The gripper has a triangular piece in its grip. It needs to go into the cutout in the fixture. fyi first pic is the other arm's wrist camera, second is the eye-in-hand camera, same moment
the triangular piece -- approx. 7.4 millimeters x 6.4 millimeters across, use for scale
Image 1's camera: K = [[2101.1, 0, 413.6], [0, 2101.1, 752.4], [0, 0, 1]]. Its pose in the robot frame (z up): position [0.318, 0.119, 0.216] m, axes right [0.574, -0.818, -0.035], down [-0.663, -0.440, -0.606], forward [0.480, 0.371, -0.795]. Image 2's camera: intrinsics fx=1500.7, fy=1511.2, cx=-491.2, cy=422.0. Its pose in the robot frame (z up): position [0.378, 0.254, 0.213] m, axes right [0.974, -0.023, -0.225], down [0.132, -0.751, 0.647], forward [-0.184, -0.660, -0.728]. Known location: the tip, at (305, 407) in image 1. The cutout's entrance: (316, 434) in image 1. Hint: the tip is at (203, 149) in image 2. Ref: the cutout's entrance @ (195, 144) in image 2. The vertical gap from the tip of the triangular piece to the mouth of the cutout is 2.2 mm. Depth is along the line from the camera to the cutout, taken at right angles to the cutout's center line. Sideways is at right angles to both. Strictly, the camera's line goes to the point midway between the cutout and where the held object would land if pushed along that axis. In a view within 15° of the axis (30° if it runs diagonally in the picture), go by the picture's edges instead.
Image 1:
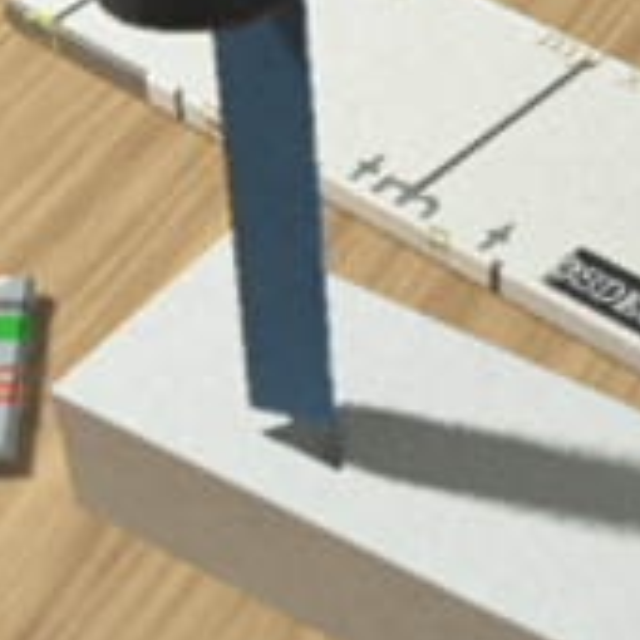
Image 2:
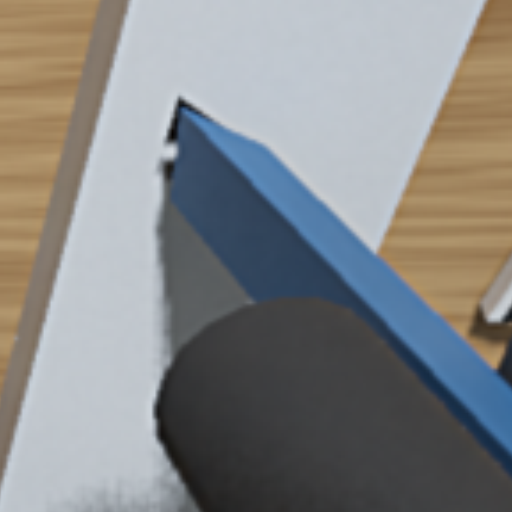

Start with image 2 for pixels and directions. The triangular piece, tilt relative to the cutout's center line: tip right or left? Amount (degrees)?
14.2 deg left
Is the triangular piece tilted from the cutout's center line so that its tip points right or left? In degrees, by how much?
14.2 deg left
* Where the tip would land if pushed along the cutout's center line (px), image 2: (200, 134)
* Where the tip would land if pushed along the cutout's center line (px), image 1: (308, 429)
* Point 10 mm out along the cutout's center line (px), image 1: (306, 332)
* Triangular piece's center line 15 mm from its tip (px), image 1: (290, 216)
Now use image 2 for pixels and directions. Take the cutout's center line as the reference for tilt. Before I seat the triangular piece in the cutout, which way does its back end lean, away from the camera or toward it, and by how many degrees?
Toward the camera, by 3.2 degrees.
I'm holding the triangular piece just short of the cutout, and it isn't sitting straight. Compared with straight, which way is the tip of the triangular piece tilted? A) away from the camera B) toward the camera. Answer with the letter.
A
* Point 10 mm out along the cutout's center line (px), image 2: (211, 217)
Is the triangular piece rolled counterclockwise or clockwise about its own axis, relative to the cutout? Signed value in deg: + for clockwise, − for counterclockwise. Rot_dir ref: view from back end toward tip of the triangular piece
-7.4
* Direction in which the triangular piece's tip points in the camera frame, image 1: [0.04, 0.79, 0.62]
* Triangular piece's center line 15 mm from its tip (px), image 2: (286, 239)
